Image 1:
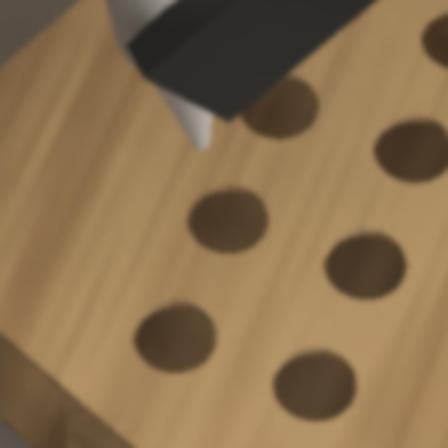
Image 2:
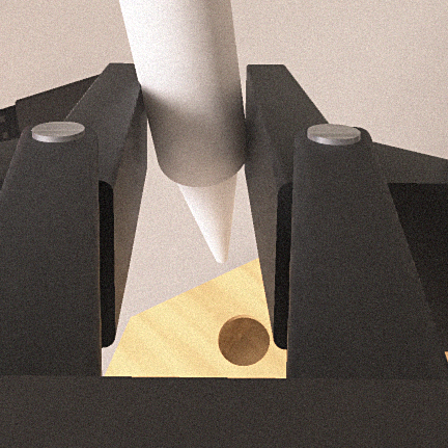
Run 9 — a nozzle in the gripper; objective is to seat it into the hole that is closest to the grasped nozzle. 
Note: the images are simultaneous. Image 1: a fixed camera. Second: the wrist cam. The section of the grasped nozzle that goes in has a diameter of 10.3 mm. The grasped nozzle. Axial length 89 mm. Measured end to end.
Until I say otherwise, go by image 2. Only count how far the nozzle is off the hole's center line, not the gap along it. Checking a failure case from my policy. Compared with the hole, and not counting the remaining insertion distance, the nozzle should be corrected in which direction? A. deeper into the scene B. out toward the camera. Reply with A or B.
A
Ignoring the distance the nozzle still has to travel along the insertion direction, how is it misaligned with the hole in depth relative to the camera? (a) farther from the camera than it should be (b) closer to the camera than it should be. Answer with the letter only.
b
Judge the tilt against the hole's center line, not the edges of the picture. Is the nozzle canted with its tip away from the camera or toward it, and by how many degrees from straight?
Tip toward the camera, 7°
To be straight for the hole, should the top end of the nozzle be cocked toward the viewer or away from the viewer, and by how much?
Toward the viewer, 7°
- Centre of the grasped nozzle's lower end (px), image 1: (200, 142)
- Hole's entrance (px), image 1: (175, 336)
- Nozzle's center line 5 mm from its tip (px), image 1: (195, 121)
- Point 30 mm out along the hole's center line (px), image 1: (174, 214)
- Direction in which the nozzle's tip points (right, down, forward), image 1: [0.18, 0.48, 0.86]
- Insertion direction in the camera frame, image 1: [0.06, 0.53, 0.85]
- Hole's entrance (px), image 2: (243, 339)
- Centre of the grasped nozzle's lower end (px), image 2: (221, 257)
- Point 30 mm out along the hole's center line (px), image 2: (229, 275)
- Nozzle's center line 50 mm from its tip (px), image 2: (179, 19)
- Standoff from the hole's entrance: 44 mm
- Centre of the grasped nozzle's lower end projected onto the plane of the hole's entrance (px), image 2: (244, 356)
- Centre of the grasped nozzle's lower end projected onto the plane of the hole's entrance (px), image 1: (200, 328)
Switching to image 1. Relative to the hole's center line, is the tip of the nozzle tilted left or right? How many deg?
Right, 7 degrees
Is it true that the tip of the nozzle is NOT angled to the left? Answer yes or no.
yes
